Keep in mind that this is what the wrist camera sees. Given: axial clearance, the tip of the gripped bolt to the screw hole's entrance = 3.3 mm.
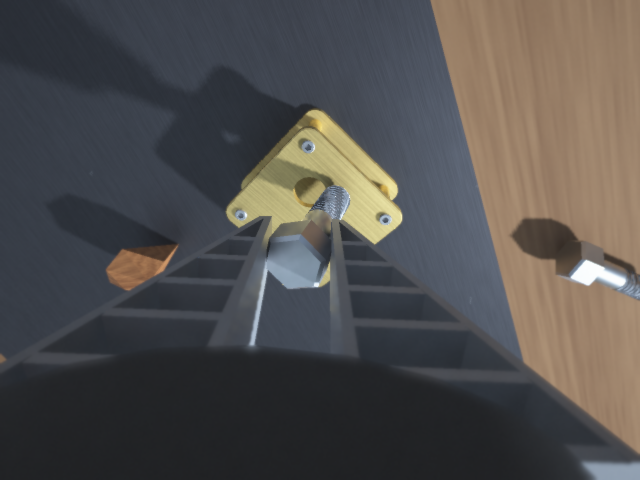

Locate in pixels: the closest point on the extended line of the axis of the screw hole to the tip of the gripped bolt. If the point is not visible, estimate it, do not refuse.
(308, 196)
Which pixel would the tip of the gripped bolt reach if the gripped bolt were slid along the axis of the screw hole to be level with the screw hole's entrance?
(337, 194)
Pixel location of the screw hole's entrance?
(309, 192)
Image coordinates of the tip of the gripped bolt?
(336, 198)
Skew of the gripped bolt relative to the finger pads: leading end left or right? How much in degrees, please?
17° right
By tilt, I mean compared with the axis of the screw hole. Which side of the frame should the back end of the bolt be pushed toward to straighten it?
Right
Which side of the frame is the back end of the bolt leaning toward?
Left
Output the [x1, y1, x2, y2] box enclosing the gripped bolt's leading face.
[323, 184, 350, 211]
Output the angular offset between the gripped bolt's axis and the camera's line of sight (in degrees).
28
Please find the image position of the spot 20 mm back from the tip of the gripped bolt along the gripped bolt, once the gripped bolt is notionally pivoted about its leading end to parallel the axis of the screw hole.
(333, 226)
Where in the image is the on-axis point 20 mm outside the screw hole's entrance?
(302, 219)
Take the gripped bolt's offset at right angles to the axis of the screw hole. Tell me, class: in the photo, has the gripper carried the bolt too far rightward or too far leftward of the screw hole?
It has carried it too far rightward.
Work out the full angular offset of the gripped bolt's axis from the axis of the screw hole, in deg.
12
